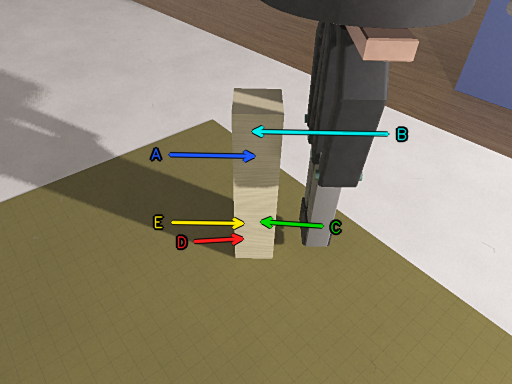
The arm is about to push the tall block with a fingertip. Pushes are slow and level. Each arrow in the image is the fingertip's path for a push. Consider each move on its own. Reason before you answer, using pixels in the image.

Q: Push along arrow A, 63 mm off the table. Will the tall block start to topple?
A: Center of mass: (255, 183)
Path: (170, 154) to (252, 156)
The push is 63 mm up, and the edge of the base is 10 mm past the center of mass.
Tipping takes table friction over about 0.2, and most tables have more.
Answer: Yes.

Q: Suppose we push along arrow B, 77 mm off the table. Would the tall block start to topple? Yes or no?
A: Center of mass: (255, 183)
Path: (387, 133) to (253, 131)
The push is 77 mm up, and the edge of the base is 10 mm past the center of mass.
Tipping takes table friction over about 0.1, and most tables have more.
Answer: Yes
